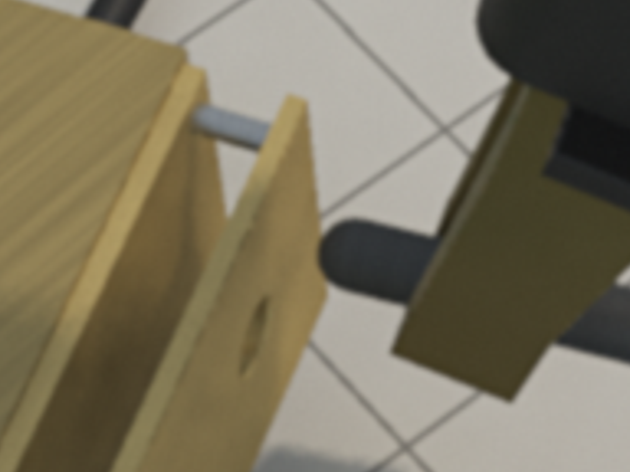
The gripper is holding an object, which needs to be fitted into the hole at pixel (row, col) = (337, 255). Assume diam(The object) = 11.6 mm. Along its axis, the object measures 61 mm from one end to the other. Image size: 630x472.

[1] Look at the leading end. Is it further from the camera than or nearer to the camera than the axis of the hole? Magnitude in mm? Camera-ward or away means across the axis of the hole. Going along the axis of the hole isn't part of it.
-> 6.0 mm nearer
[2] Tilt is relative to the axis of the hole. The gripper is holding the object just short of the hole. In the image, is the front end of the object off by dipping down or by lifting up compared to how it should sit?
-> down
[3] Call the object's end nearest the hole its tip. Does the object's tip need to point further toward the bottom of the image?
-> No
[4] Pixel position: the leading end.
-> [319, 245]
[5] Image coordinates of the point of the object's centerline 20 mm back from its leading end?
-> [444, 278]
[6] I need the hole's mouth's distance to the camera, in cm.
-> 62.0 cm
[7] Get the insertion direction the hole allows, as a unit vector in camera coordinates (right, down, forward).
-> [-0.95, -0.28, 0.16]
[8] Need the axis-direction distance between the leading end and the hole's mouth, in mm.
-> 6.6
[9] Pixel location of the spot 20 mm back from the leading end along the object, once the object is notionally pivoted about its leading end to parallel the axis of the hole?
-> [443, 283]
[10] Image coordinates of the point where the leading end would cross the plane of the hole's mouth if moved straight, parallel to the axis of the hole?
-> [278, 233]
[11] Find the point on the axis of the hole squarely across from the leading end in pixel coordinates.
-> [296, 349]
